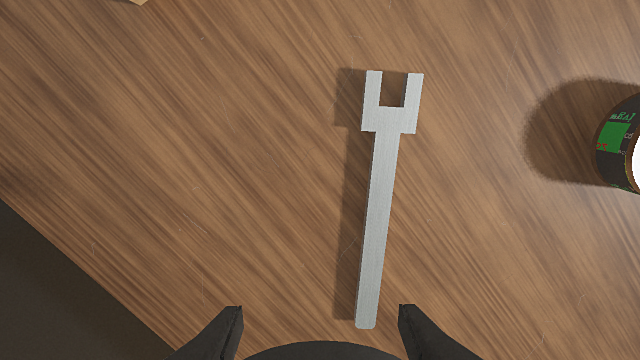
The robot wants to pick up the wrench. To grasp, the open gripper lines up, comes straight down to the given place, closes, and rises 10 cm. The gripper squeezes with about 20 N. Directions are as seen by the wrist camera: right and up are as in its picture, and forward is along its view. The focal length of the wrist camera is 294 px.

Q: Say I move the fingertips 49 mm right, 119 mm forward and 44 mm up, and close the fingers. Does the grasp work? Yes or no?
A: Yes

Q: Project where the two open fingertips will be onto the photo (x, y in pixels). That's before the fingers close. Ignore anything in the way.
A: [335, 203] and [418, 202]

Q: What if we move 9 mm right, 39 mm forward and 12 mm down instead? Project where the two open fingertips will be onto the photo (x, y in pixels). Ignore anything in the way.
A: [274, 307] and [395, 305]

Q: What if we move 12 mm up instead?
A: [242, 291] and [397, 289]
